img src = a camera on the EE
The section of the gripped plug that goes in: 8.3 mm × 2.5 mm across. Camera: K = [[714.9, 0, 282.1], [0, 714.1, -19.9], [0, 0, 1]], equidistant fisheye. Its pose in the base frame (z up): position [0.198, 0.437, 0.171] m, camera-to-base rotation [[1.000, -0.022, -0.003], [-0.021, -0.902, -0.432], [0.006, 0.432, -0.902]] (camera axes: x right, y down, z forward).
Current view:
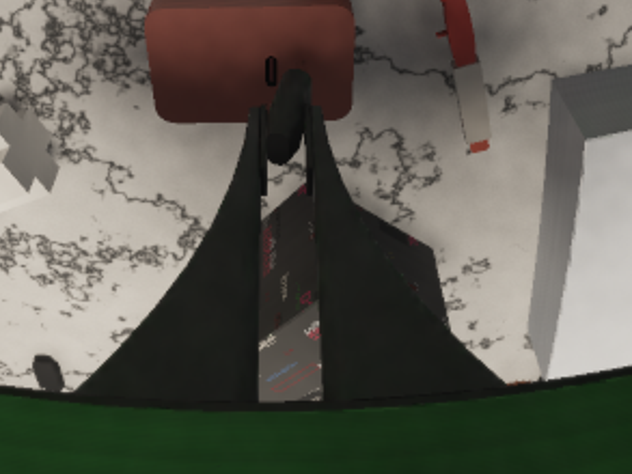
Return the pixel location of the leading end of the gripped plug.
(302, 74)

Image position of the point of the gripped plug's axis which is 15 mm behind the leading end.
(290, 111)

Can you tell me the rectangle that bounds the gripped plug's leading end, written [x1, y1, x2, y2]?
[297, 59, 308, 89]

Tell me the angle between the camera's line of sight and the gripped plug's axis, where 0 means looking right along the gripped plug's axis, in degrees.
34 degrees

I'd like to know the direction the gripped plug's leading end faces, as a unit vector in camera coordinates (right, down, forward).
[0.20, -0.41, 0.89]

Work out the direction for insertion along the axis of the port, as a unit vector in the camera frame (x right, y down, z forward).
[-0.01, -0.43, 0.90]

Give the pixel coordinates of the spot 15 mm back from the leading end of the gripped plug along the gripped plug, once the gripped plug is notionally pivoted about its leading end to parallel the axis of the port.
(305, 112)

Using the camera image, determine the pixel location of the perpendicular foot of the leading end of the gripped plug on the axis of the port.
(271, 81)

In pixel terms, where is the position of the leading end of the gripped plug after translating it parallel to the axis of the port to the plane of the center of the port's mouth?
(302, 64)

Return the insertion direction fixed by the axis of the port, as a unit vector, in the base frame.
[0.00, 0.00, -1.00]

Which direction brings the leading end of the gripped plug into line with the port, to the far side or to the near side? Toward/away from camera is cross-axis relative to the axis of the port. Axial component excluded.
Far side

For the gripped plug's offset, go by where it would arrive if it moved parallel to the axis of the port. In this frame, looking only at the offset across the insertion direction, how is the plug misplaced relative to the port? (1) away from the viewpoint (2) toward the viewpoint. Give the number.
2

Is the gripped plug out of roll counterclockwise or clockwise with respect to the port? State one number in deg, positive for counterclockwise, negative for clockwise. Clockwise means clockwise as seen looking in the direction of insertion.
0

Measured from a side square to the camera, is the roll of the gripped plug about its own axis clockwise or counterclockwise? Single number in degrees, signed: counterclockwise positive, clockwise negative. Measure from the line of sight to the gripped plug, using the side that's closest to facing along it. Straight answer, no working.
16

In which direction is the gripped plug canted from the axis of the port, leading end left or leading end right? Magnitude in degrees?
Right, 12 degrees

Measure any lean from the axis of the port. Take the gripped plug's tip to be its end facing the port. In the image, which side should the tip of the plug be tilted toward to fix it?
Left

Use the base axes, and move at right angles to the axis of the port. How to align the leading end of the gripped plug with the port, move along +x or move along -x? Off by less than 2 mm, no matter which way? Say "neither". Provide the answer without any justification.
-x

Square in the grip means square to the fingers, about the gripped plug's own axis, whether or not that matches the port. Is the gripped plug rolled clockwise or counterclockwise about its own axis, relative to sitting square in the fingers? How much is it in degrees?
0 degrees

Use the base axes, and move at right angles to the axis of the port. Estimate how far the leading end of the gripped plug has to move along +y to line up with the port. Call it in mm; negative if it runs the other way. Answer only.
-2

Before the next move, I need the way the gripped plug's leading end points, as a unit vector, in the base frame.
[0.21, -0.02, -0.98]
